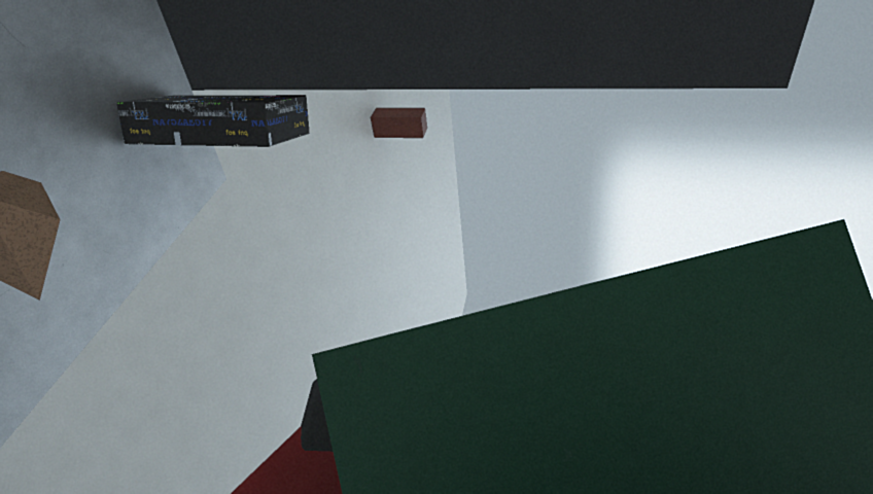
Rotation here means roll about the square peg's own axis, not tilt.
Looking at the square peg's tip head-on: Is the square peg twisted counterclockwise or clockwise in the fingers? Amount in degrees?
Clockwise, 17°
